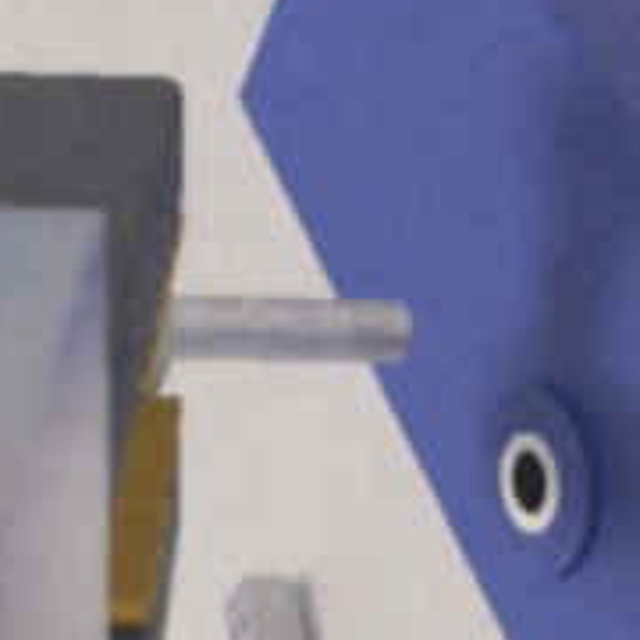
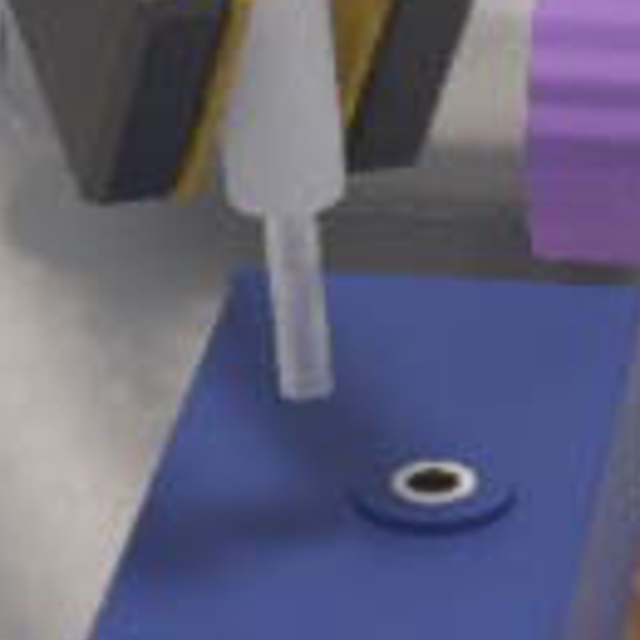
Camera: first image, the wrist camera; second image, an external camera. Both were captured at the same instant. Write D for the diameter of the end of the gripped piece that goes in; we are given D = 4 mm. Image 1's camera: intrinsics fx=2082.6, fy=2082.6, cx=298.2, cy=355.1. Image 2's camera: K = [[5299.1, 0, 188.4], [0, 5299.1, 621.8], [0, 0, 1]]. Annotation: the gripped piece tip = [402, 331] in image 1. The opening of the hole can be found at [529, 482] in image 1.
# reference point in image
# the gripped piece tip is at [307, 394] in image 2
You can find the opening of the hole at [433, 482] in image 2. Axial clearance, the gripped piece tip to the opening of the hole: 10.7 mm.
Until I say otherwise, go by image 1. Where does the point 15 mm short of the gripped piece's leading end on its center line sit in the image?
[189, 327]
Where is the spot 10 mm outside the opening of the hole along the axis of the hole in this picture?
[401, 495]
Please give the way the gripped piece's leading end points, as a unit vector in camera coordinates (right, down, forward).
[0.88, 0.01, 0.48]
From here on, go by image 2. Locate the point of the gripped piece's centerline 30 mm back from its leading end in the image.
[272, 49]
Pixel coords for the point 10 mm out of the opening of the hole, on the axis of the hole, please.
[431, 371]
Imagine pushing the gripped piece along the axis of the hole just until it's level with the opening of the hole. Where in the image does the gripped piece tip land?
[311, 513]
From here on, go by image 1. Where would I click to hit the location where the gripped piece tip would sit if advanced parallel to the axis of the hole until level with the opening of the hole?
[541, 323]
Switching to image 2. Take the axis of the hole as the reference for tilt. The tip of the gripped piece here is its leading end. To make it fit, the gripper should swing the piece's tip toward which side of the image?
Left
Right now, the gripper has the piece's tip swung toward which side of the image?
Right
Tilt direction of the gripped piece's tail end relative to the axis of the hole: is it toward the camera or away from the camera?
toward
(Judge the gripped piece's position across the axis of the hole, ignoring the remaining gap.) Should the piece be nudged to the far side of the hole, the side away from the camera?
Yes
